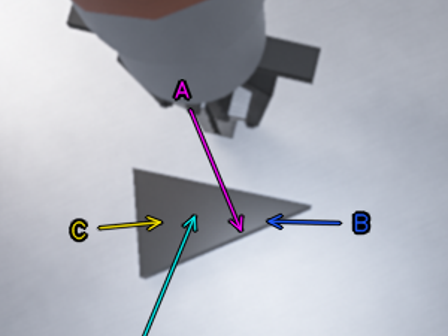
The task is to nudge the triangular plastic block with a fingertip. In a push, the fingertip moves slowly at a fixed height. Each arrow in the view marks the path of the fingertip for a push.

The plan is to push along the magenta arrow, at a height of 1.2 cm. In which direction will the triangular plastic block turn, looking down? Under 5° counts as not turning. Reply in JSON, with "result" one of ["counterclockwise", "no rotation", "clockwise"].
{"result": "clockwise"}
